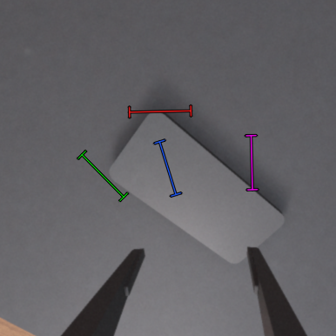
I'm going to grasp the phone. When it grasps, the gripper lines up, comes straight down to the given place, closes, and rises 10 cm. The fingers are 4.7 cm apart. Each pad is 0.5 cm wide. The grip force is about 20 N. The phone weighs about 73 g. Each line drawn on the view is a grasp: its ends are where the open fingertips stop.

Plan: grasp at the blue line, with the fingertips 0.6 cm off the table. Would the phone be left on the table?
Yes
